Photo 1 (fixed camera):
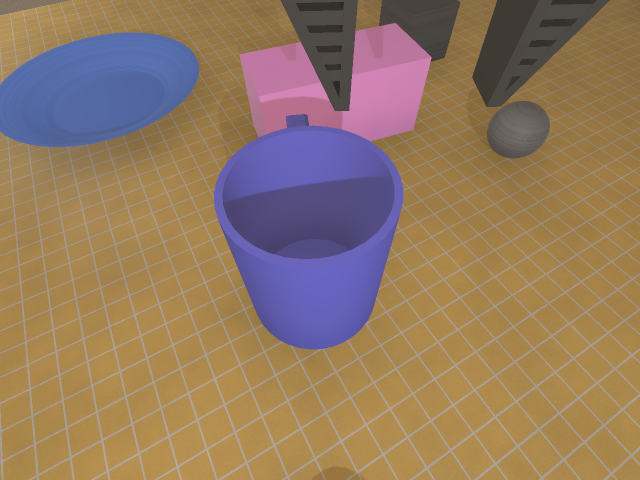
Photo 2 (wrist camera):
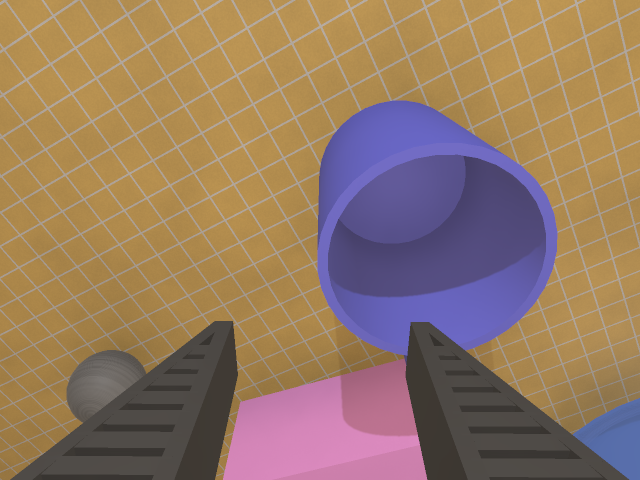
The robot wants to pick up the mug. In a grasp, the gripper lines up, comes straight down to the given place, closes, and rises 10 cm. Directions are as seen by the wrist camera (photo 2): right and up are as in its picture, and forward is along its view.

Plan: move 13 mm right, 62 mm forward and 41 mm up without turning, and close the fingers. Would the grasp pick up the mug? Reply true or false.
true
